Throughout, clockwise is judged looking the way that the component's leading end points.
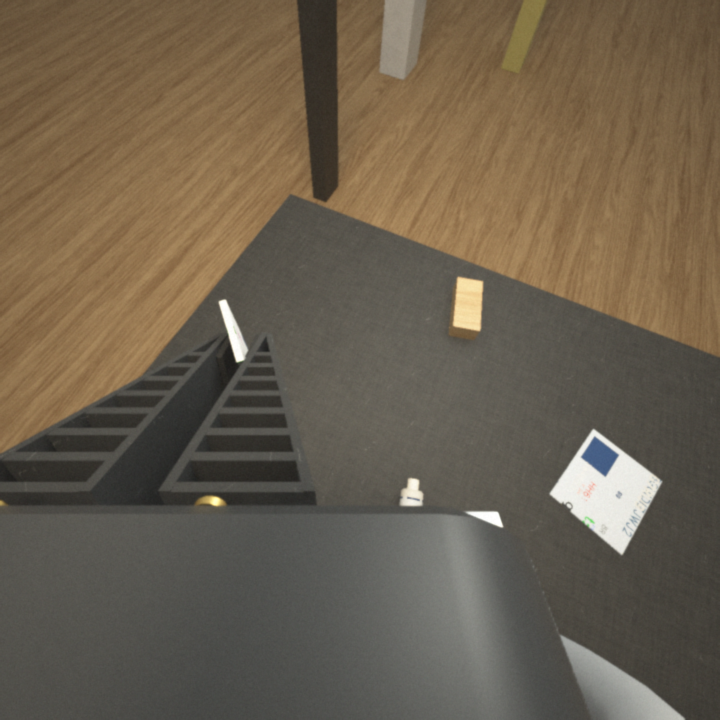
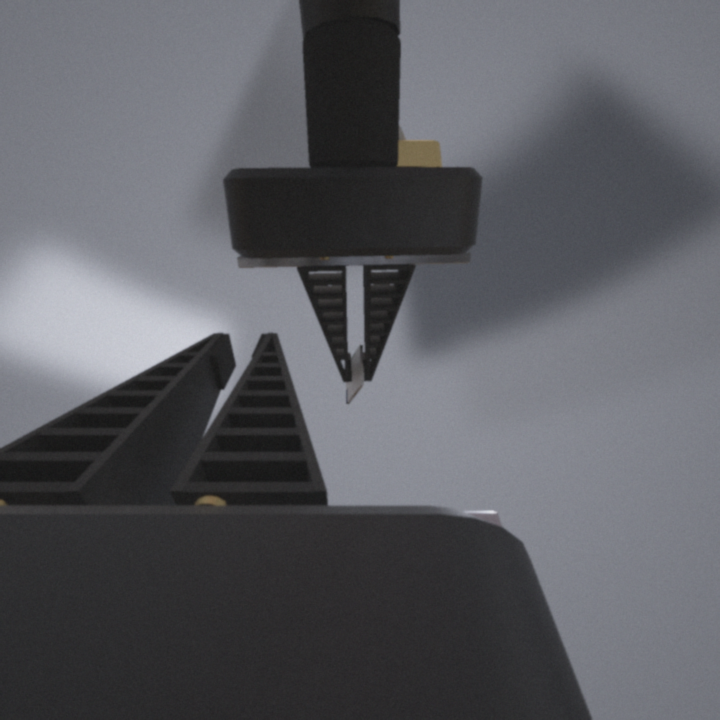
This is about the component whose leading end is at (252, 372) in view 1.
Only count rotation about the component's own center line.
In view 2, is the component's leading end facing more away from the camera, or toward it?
Toward
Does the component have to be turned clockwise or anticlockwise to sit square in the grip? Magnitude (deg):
Clockwise, 22 degrees
